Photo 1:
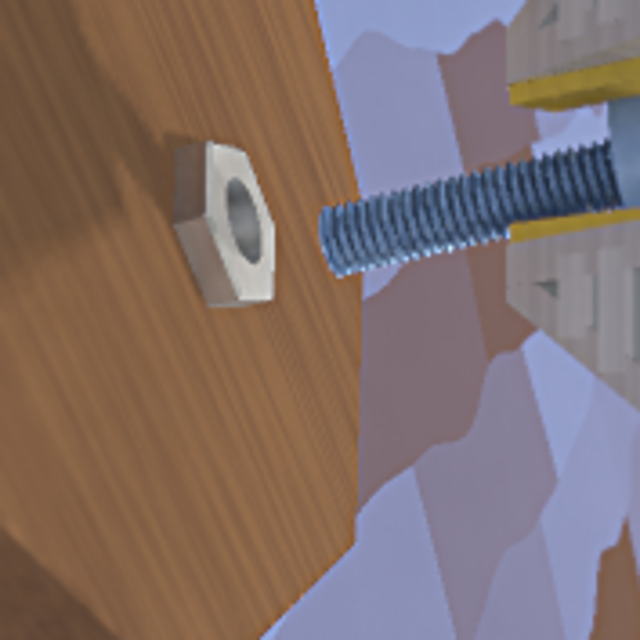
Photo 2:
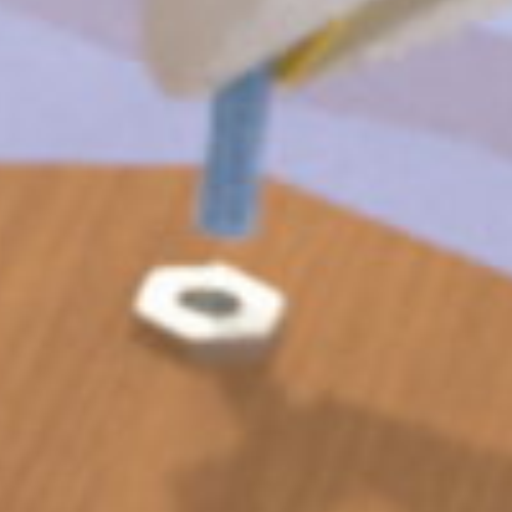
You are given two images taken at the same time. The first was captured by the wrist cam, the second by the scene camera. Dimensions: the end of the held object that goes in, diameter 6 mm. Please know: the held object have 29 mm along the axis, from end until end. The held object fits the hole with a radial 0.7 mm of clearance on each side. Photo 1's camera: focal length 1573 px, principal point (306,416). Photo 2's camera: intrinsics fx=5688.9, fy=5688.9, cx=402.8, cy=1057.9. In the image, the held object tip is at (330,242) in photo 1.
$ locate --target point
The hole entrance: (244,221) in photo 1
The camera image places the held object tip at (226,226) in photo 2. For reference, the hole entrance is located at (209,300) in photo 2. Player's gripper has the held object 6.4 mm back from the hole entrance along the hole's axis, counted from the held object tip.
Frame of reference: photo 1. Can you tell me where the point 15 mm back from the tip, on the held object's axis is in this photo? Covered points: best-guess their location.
(507,200)

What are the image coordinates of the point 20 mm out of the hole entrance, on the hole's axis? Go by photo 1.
(478,162)

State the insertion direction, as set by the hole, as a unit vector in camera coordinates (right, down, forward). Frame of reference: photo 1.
[-0.93, 0.19, 0.33]

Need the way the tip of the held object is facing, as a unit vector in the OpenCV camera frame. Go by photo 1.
[-0.93, 0.19, 0.33]

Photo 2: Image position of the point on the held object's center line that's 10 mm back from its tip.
(236,133)

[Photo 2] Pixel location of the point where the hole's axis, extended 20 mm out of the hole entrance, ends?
(228,114)

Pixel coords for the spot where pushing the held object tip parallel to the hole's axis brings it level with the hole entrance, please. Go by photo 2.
(219,285)

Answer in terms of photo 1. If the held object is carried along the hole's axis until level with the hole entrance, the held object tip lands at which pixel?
(258,259)

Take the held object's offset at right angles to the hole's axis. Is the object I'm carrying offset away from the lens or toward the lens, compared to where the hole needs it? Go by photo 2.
It's offset away from the lens.
